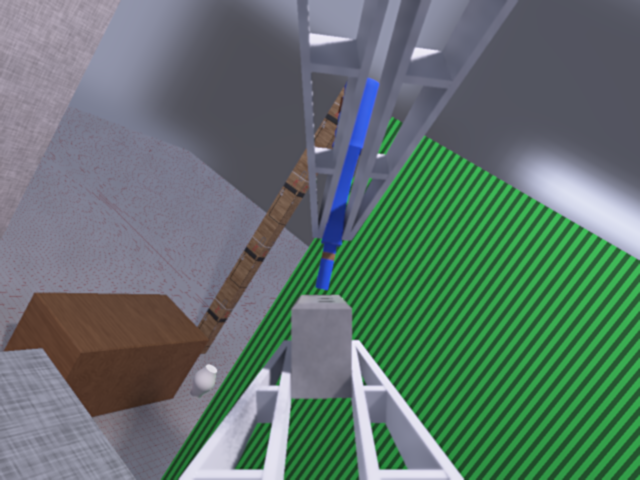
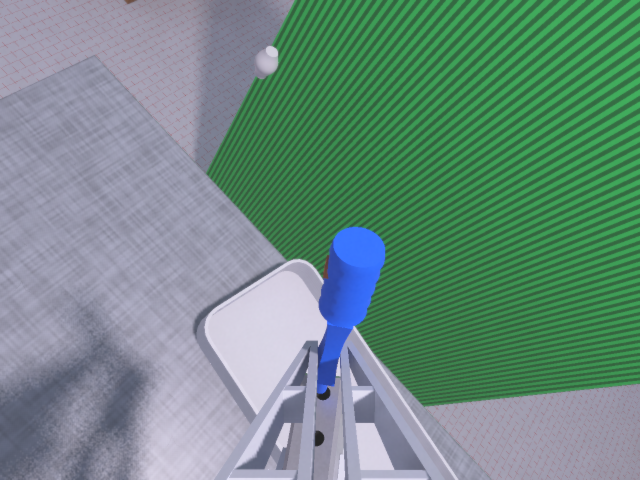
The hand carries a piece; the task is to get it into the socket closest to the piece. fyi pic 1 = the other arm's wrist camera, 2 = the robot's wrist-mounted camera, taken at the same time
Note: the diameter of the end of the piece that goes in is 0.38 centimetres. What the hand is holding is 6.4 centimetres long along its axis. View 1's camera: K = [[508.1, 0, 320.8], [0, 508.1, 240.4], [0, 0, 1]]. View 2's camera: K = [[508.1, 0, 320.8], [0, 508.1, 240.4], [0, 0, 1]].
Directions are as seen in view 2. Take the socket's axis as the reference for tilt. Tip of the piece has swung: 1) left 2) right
1
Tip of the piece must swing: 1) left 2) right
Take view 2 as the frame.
2
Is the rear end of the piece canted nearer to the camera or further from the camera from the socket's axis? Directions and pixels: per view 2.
nearer
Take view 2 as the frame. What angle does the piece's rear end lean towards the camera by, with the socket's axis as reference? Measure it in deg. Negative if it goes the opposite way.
3
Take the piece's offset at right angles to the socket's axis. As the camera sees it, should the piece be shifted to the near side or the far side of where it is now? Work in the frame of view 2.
the near side
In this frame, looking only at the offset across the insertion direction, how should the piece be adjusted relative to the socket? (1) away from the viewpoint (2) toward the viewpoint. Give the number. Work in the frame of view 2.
2
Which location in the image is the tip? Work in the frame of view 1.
(321, 288)
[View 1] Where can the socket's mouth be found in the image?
(324, 295)
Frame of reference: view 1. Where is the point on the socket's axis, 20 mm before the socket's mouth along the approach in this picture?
(324, 228)
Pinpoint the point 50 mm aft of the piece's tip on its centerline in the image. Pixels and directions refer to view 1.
(354, 126)
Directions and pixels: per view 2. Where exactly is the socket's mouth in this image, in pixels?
(323, 393)
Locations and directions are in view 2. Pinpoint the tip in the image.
(320, 387)
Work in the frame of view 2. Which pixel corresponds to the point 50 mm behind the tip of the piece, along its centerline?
(348, 287)
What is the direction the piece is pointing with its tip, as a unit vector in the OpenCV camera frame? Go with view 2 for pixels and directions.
[-0.12, 0.65, 0.75]
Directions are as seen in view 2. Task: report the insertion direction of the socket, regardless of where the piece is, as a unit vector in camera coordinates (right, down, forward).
[0.08, 0.67, 0.74]
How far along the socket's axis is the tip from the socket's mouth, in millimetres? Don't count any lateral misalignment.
2.1 mm
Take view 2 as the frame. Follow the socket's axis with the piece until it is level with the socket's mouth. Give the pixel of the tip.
(320, 390)
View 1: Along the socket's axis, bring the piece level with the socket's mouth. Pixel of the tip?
(321, 295)
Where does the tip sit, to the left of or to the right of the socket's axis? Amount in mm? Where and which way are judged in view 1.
left, 0.8 mm
